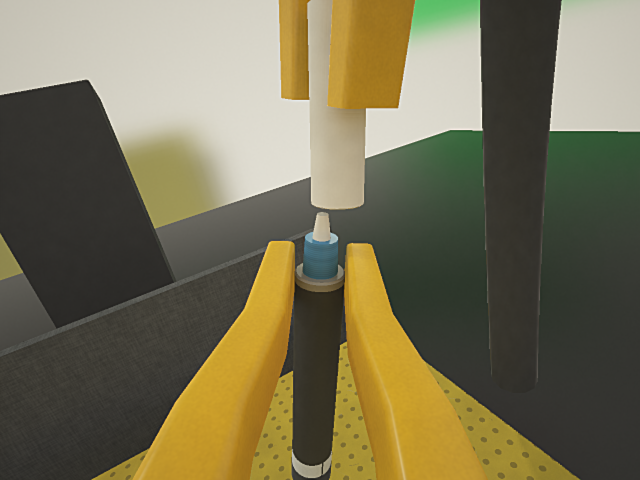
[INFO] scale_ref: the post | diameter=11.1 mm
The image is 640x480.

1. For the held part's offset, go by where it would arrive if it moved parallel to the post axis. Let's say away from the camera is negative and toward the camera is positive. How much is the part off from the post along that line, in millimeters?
-2.6 mm
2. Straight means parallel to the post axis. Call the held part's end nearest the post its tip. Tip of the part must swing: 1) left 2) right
1
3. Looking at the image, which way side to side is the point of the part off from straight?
Right
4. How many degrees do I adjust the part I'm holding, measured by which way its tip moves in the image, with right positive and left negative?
-3°
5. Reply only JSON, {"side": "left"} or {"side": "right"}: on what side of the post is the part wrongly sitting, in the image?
{"side": "right"}
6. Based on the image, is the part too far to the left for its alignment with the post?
No
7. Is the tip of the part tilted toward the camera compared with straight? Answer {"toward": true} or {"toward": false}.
{"toward": true}
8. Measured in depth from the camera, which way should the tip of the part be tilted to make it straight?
Away from the camera
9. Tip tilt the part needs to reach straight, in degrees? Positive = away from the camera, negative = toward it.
+5°
